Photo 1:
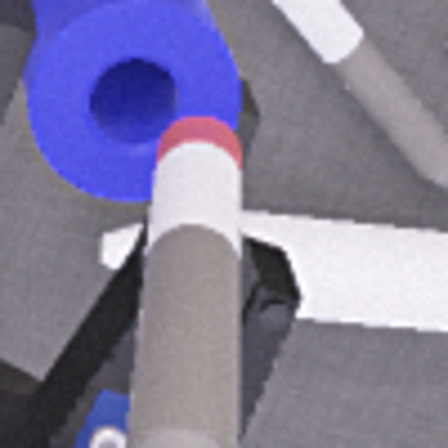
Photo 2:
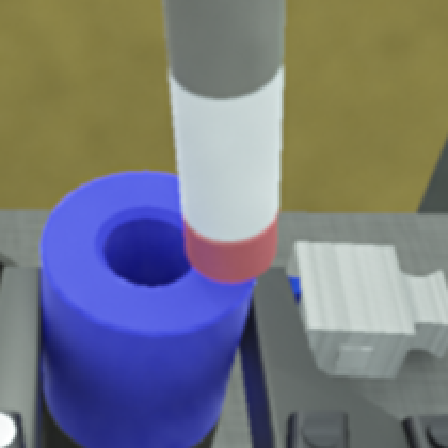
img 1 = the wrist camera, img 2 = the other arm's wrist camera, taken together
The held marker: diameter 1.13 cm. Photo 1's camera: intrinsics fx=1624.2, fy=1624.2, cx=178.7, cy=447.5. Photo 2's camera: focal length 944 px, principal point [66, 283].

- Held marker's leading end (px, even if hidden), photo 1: [199, 151]
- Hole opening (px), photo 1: [136, 105]
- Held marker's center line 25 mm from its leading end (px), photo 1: [194, 237]
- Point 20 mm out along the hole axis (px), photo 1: [157, 169]
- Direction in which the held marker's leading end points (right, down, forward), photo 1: [0.03, -0.57, 0.82]
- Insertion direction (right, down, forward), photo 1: [-0.15, -0.56, 0.81]
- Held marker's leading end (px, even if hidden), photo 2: [231, 251]
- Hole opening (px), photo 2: [149, 246]
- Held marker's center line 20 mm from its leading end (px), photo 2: [227, 143]
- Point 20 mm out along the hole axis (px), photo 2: [163, 129]
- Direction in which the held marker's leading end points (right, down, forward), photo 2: [0.16, 0.56, 0.81]
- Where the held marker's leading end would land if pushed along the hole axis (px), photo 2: [229, 260]
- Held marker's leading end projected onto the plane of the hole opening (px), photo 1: [196, 145]
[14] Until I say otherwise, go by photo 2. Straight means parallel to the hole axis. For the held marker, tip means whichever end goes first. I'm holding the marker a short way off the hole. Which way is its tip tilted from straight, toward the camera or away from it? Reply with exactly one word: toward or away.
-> away
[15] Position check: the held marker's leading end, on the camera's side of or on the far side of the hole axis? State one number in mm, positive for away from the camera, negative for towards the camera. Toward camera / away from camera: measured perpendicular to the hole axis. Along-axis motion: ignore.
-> 0
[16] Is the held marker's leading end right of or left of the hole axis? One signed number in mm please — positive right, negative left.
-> 10
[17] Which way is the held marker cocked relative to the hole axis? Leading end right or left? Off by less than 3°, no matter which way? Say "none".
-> Right
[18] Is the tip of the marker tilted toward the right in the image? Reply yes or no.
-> yes
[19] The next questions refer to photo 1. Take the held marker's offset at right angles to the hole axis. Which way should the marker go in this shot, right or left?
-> It should go left.
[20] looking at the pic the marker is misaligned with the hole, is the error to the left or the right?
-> to the right
